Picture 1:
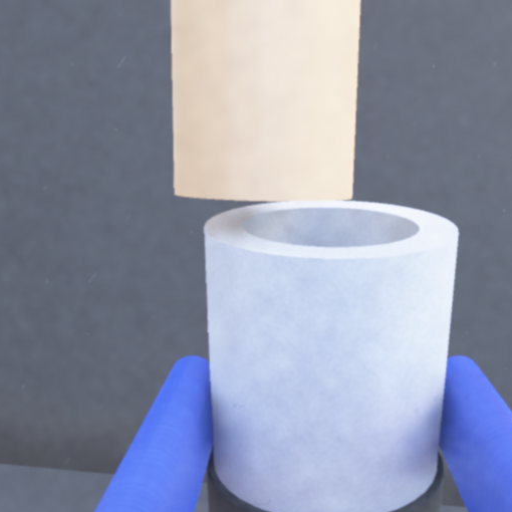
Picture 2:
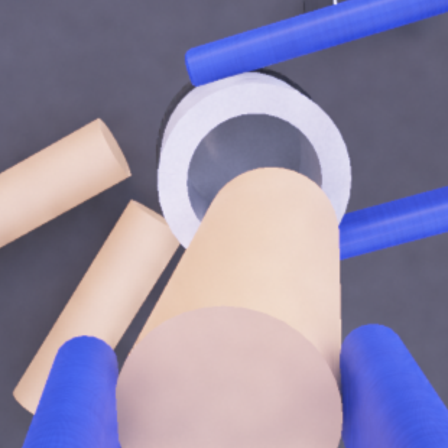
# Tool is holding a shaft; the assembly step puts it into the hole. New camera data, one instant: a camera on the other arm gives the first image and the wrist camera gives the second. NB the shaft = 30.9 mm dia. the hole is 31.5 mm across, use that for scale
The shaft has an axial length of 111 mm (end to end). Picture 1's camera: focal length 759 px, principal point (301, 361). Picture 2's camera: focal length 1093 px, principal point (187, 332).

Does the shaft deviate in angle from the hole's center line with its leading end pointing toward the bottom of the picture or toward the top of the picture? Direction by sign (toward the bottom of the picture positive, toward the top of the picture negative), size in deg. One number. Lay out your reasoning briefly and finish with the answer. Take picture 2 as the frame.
Leading end at (271, 234)
50 mm back along its center line: (256, 293)
If it were straight, that would be at (292, 287)
The difference has a component of 6.2 px toward the bottom of the picture
At about 5.2 px/mm, that's 6.2 / 5.2 = 1.2 mm
Its tail end leans asin(1.2 / 50) = 1° that way, so its leading end points toward the top of the picture
Answer: -1
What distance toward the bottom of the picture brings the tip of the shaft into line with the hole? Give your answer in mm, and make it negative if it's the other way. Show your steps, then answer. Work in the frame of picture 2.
Leading end at (271, 234), hole at (254, 182)
Gap along the axis ≈ 5.2 mm
Pushed straight in, it lands at (269, 230)
Its miss has a component of 48.0 px toward the bottom of the picture
Scale that way ≈ 4.25 px/mm
Offset = 48.0 / 4.25 = 11.3 mm
Answer: -11.3
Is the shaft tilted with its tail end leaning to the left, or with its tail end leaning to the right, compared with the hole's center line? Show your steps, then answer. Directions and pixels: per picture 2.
Leading end at (271, 234)
50 mm back along its center line: (256, 293)
If it were straight, that would be at (292, 287)
The difference has a component of 35.5 px to the left
At about 5.35 px/mm, that's 35.5 / 5.35 = 6.6 mm
Its tail end leans asin(6.6 / 50) = 8° that way, so its leading end points to the right
Answer: Left
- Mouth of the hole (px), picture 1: (330, 225)
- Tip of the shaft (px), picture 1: (263, 195)
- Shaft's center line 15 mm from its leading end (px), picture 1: (264, 105)
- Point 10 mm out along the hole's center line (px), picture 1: (332, 167)
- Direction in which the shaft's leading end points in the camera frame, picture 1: [-0.02, 0.96, 0.26]
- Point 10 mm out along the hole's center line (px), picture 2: (257, 188)
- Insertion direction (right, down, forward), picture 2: [-0.01, -0.28, 0.96]
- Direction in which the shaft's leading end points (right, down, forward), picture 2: [0.13, -0.30, 0.94]
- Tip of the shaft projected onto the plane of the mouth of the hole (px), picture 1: (264, 224)
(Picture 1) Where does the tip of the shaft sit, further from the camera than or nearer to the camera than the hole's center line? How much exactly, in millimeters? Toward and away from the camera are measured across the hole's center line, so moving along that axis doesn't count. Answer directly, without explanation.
Nearer, 0.3 mm
